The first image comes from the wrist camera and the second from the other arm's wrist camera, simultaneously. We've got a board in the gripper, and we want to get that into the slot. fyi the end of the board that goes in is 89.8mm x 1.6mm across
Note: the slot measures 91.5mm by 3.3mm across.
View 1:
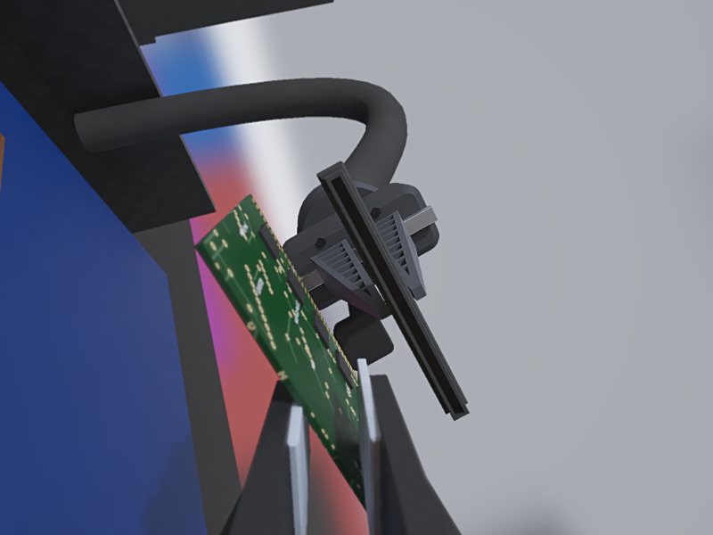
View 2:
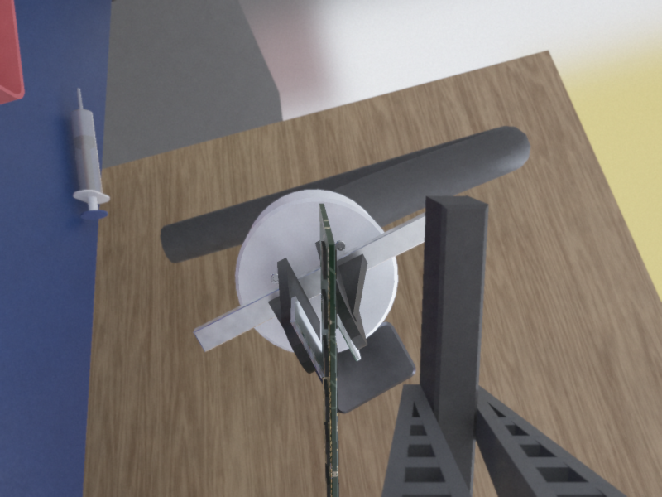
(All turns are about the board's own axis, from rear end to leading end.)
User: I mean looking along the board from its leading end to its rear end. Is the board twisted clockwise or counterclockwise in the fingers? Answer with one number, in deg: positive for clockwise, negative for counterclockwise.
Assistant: 26
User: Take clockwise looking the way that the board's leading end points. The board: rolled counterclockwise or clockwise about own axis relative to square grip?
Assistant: Counterclockwise
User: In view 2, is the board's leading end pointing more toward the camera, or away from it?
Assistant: Toward
